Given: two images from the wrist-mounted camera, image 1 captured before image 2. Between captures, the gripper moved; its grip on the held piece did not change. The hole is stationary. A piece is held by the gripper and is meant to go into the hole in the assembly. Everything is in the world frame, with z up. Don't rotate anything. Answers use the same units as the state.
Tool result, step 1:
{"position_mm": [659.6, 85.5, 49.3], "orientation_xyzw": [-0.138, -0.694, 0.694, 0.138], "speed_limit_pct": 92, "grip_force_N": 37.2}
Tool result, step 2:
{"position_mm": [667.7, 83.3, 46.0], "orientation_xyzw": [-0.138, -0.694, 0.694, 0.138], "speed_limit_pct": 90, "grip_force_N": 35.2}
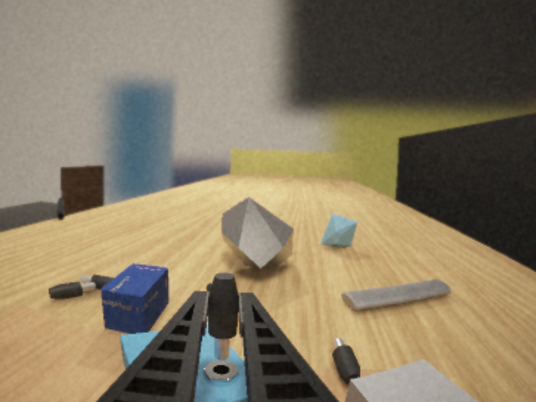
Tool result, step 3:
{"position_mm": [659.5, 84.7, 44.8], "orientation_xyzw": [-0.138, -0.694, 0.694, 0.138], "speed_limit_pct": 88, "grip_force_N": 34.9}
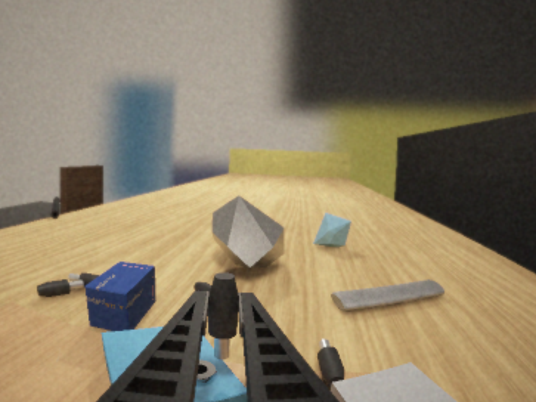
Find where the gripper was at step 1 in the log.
[659.6, 85.5, 49.3]
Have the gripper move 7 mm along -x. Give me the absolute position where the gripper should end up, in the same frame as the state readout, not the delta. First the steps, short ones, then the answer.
Now at [659.5, 84.7, 44.8]
Move by [-7.0, 0.0, 0.0]
x: 659.5 - 7.0 = 652.5
y: 84.7 + 0.0 = 84.7
z: 44.8 + 0.0 = 44.8
=> [652.5, 84.7, 44.8]
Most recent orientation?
[-0.138, -0.694, 0.694, 0.138]
